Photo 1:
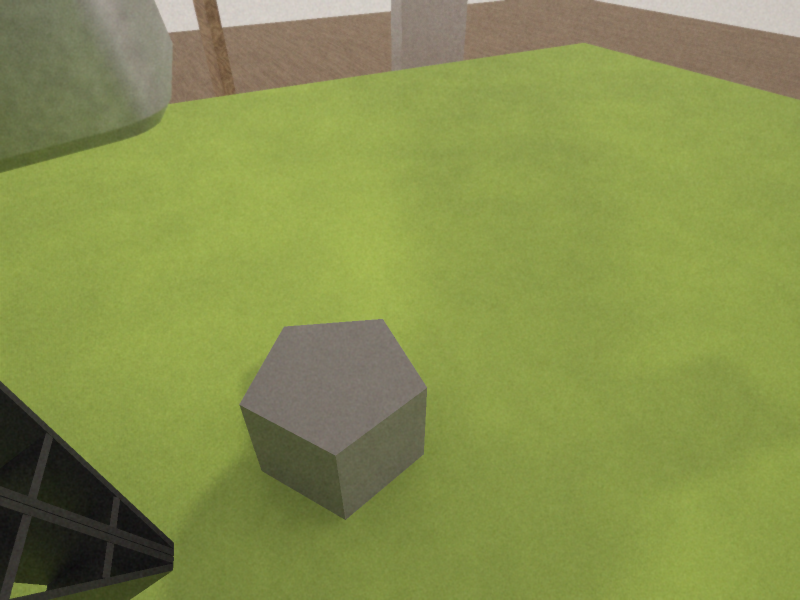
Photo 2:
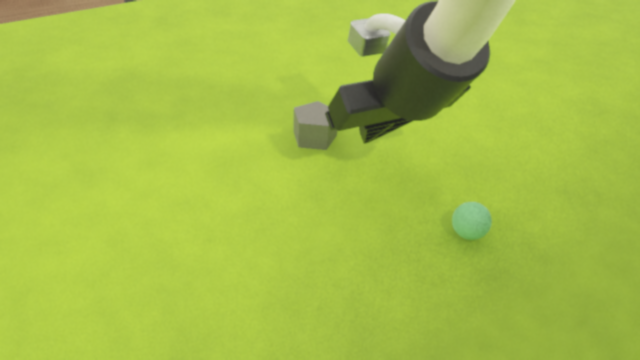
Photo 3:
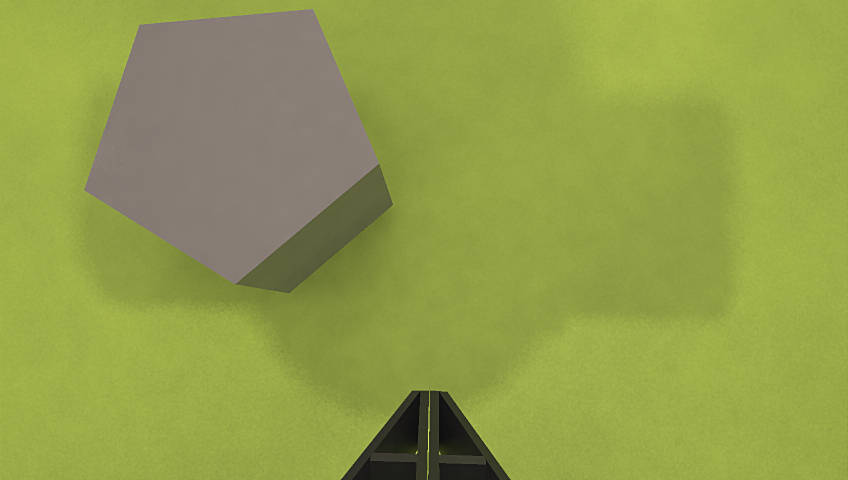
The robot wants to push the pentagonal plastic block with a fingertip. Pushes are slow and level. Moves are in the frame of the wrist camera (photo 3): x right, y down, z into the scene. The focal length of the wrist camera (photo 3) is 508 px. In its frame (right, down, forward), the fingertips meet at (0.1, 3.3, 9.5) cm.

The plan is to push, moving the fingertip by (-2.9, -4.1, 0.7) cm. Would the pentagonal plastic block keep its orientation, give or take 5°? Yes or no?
Yes

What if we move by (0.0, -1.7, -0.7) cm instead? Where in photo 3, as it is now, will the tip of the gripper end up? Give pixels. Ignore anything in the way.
(429, 333)

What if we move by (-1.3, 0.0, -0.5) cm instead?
(354, 430)

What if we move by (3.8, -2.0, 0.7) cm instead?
(619, 304)
